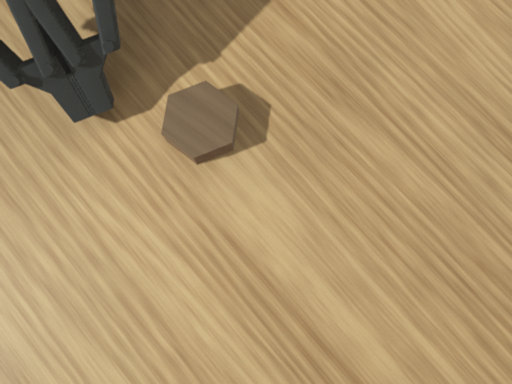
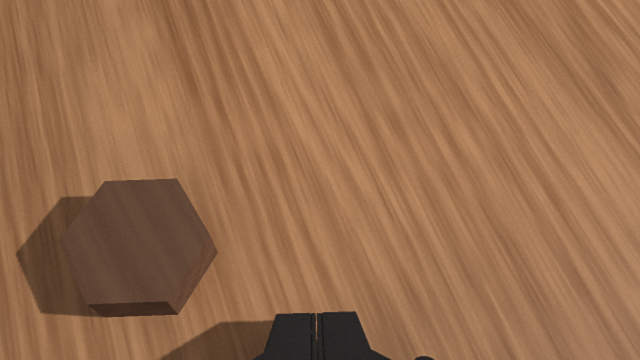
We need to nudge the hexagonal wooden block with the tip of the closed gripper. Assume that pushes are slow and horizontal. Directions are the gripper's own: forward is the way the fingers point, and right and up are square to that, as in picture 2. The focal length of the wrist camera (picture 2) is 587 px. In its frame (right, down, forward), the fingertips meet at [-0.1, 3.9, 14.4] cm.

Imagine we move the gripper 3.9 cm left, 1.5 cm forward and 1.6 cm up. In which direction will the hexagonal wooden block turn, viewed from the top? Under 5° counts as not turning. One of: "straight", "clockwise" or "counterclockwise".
straight

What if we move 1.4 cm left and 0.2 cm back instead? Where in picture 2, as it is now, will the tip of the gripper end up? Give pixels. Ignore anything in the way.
[260, 346]
